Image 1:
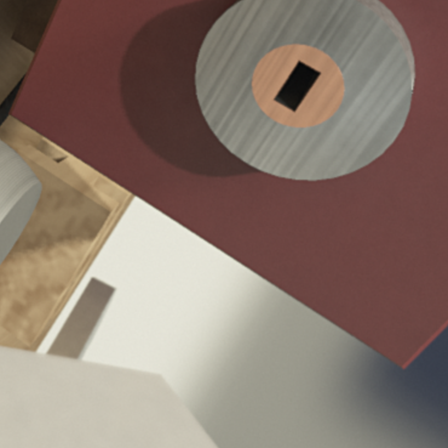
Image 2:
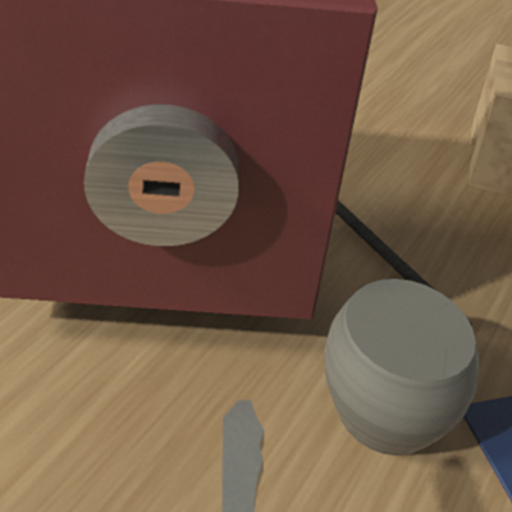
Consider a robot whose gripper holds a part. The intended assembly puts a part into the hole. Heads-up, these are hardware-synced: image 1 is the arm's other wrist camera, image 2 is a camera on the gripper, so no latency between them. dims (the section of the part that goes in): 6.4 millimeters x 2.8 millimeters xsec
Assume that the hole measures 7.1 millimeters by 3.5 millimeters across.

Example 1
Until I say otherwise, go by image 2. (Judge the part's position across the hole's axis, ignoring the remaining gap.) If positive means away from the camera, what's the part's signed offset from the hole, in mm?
+7.5 mm
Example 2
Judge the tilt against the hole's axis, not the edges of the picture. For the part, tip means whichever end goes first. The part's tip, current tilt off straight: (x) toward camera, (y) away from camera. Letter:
y
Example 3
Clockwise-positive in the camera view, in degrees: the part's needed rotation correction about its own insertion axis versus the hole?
7°
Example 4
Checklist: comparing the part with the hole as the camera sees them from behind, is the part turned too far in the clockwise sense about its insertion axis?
No
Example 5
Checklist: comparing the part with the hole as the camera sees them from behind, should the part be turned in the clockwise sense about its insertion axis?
Yes
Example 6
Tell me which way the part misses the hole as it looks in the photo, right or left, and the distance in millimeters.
Right, 15.5 millimeters
